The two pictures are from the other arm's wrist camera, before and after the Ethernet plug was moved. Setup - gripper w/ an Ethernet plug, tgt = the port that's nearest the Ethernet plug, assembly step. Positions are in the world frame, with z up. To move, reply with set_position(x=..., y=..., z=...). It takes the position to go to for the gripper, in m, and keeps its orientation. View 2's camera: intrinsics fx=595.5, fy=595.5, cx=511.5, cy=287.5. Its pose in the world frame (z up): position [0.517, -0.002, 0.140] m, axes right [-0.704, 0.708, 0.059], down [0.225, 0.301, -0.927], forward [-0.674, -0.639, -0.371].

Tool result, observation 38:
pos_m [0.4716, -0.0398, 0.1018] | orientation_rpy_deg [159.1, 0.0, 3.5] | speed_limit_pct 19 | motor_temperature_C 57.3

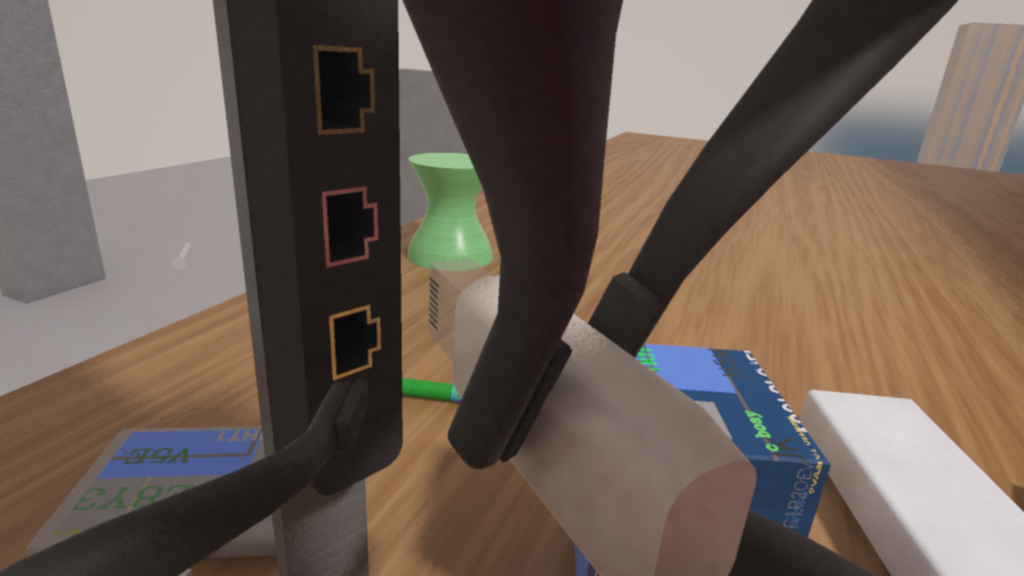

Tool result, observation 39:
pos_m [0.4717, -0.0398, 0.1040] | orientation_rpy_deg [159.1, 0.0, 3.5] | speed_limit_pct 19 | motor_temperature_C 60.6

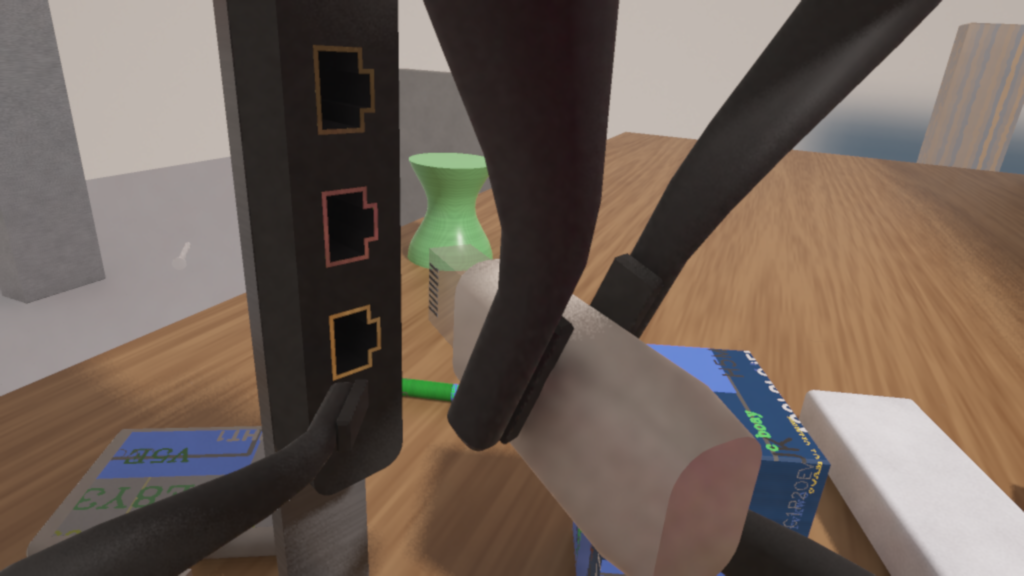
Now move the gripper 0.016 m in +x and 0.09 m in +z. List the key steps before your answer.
Now at [0.4717, -0.0398, 0.1040]
Move by [0.0160, 0.0000, 0.0900]
x: 0.4717 + 0.0160 = 0.4877
y: -0.0398 + 0.0000 = -0.0398
z: 0.1040 + 0.0900 = 0.1940
Final answer: set_position(x=0.4877, y=-0.0398, z=0.1940)

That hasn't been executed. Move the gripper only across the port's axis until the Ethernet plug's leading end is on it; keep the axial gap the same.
set_position(x=0.4724, y=-0.0398, z=0.1059)
